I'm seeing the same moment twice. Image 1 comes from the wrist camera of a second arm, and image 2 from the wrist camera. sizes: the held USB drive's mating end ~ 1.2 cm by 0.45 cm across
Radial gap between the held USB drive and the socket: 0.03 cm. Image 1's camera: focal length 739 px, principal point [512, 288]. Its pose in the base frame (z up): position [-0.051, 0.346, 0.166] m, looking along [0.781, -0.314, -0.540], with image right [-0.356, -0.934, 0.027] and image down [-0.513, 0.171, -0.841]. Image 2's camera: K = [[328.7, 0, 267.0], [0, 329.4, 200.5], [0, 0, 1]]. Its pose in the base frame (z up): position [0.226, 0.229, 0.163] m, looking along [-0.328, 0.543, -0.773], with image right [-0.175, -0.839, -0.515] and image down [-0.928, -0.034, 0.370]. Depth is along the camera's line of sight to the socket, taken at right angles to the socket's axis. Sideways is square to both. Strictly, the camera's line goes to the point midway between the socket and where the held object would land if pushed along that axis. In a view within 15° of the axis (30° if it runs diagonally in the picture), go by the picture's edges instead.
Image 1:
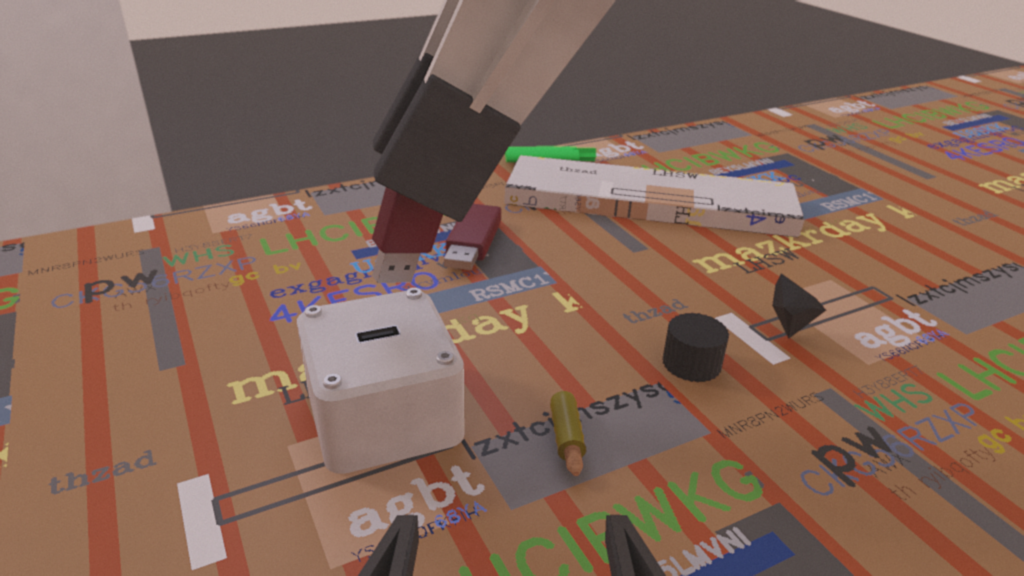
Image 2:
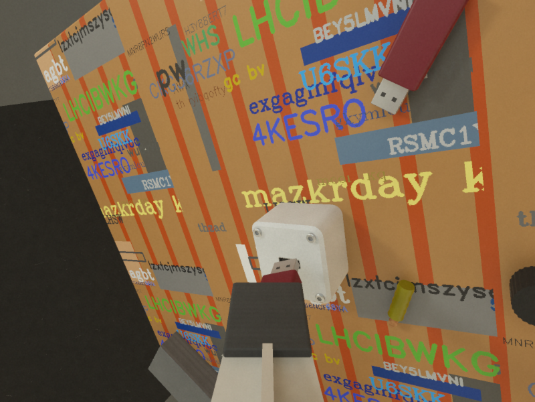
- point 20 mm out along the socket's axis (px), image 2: [270, 283]
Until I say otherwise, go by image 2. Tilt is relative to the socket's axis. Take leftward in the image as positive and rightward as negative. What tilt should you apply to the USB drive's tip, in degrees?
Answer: -15°
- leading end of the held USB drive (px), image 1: [391, 279]
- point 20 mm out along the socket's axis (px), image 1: [373, 278]
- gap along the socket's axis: 1.34 cm
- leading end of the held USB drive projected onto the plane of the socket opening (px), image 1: [394, 314]
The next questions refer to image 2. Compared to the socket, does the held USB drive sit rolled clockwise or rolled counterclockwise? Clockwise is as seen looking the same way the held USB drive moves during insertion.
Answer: counterclockwise
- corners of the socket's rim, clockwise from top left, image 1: [355, 333], [396, 325], [400, 334], [359, 342]
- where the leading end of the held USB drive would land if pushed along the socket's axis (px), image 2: [298, 250]
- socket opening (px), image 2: [289, 263]
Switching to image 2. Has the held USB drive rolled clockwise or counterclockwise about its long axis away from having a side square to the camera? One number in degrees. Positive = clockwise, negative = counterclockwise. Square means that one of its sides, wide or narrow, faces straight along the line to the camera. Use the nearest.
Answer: -35
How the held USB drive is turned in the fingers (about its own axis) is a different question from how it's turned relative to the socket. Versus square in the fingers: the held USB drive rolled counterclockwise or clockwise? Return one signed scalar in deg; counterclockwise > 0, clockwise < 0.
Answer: 23
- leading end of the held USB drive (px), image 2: [286, 263]
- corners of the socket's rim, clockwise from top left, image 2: [278, 257], [299, 260], [300, 268], [280, 265]
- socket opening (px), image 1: [378, 334]
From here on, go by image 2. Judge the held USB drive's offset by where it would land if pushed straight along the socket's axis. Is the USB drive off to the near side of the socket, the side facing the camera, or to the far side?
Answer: near
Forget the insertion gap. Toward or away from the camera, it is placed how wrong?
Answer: Too much toward the camera
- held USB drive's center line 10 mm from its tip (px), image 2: [283, 276]
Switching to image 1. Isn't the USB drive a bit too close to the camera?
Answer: No
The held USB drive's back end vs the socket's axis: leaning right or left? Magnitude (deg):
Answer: right, 17°
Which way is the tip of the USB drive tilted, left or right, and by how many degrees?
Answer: Left, 17 degrees
